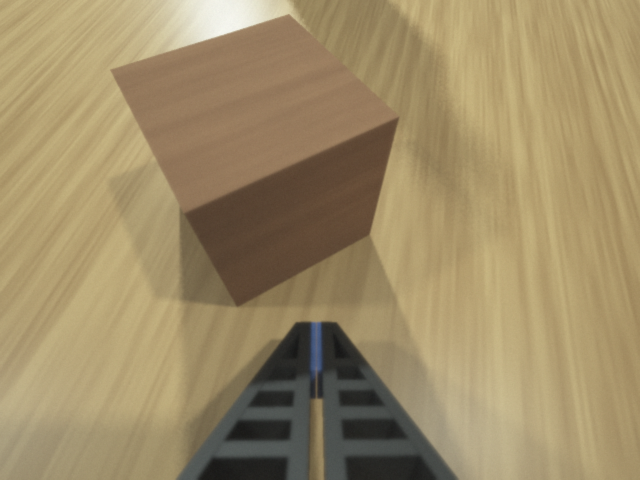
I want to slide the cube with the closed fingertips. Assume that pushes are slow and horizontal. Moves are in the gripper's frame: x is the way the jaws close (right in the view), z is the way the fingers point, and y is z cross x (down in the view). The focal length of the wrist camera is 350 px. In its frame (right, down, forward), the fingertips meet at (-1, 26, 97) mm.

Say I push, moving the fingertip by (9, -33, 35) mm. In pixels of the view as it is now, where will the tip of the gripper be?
(343, 196)

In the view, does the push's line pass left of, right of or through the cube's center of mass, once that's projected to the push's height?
Right of it

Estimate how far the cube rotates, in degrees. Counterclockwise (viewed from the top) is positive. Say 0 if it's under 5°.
23

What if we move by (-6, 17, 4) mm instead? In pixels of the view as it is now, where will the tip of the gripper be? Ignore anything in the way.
(298, 377)
